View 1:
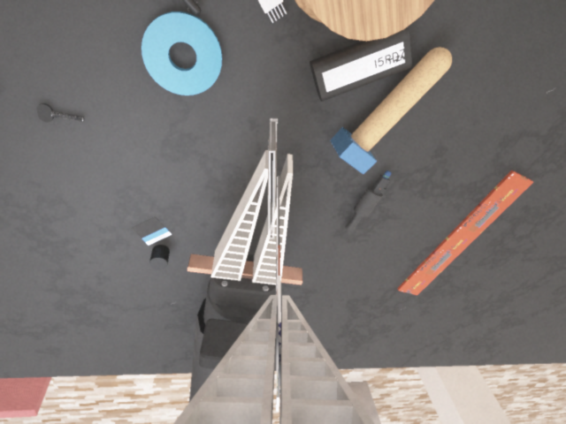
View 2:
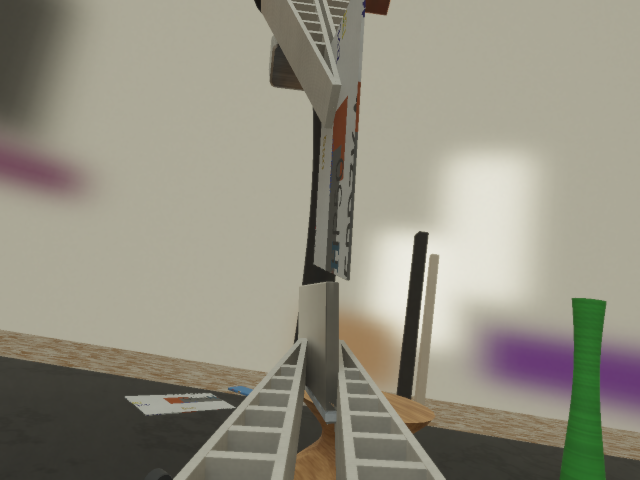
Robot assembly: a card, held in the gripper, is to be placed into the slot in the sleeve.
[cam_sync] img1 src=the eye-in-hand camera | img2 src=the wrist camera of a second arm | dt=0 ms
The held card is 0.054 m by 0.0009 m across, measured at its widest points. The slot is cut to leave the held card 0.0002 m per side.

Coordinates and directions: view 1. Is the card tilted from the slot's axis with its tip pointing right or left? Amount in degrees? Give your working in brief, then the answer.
Tip at [277, 214]
50 mm back along its center line: [278, 300]
If it were straight, that would be at [275, 289]
The difference has a component of 2.7 px right
At about 2.38 px/mm, that's 2.7 / 2.38 = 1.1 mm
Its back end leans asin(1.1 / 50) = 1° that way, so its tip points left
Answer: 1 degree left
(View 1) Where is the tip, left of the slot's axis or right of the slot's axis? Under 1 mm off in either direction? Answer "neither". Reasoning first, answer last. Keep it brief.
Tip at [277, 214], slot at [271, 199]
Gap along the axis ≈ 4.4 mm
Pushed straight in, it lands at [277, 209]
Its miss has a component of 6.5 px right
Scale that way ≈ 1.88 px/mm
Offset = 6.5 / 1.88 = 3.5 mm
Answer: right
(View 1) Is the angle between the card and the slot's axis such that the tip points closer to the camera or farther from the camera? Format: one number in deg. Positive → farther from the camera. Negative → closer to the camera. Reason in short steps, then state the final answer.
If it were straight, the card would be seen about 38° from end-on
It's seen about 47° from end-on
Its back end leans 47 - 38 = 9° farther from the camera, so its tip points closer to the camera
Answer: -9
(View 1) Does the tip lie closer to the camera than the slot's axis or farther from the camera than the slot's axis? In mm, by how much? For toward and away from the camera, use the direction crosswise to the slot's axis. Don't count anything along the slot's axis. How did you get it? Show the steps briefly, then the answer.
View 1: tip at [277, 214], slot at [271, 199]
View 2: tip at [328, 271], slot at [315, 284]
Let g be the gap along the axis, d the offset away from view 1's camera, and s the offset to the right in view 1
s ≈ 3.4 mm
In view 1 it looks 7.9 mm out along the axis: 0.58 g + 0.81 d - 0.01 s = 7.9
In view 2 it looks 4.5 mm out along the axis: 1.0 g + 0.03 d = 4.5
Solving: g = 4.3 mm, d = 6.7 mm
Answer: 6.7 mm farther
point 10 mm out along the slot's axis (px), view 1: [270, 210]
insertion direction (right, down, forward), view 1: [0.00, -0.61, 0.79]
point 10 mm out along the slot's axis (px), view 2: [315, 256]
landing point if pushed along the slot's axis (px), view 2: [328, 283]
